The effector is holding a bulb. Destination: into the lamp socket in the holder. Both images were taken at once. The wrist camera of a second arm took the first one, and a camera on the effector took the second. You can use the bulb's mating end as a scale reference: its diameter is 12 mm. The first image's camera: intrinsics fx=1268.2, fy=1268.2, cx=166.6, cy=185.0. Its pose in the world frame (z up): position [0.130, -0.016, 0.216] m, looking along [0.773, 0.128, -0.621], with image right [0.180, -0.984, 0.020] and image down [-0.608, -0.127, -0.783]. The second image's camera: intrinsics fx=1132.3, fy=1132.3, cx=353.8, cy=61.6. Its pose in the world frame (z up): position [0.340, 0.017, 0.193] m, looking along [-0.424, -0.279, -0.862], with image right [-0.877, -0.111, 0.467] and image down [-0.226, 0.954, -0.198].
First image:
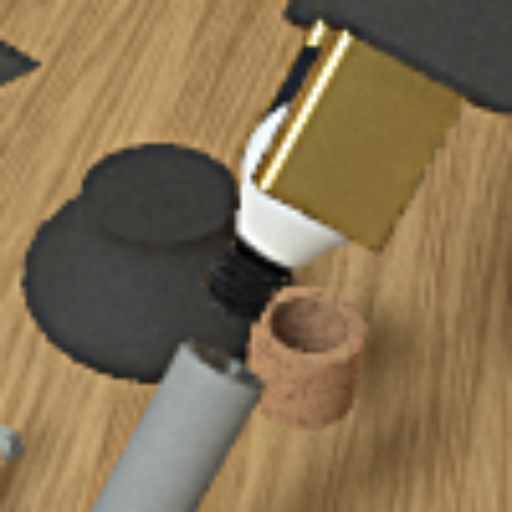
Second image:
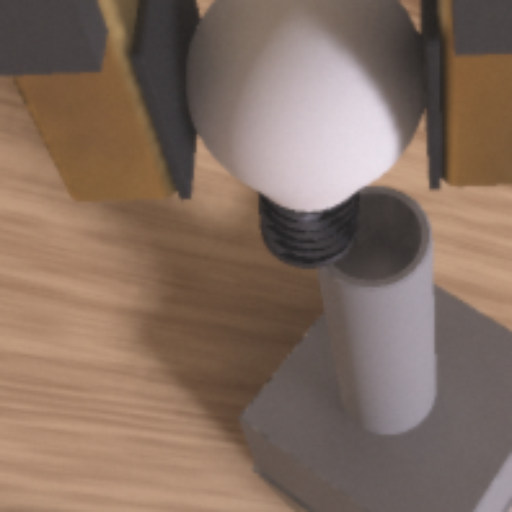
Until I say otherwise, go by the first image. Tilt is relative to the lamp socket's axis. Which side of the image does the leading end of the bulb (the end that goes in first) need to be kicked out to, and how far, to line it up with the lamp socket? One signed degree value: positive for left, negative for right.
-5.2°
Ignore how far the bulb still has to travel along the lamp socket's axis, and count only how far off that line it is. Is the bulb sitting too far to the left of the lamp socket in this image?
Yes
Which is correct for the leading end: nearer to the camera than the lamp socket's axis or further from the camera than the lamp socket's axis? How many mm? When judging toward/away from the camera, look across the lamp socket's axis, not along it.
6.6 mm further
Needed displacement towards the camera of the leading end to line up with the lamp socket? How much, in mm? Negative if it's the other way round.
6.6
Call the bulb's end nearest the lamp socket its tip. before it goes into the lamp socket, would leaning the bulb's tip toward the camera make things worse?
no
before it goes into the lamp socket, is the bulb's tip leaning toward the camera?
no
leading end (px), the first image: (228, 306)
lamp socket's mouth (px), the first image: (225, 364)
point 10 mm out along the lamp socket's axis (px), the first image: (254, 310)
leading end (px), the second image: (309, 229)
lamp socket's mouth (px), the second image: (372, 235)
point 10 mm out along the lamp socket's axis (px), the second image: (367, 193)
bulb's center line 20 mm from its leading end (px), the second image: (307, 121)
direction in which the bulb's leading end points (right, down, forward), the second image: [-0.02, 0.68, 0.73]
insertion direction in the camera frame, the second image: [0.07, 0.62, 0.78]
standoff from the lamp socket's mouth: 7.4 mm
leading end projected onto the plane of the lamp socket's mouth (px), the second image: (315, 259)
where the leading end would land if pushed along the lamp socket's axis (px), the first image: (207, 344)
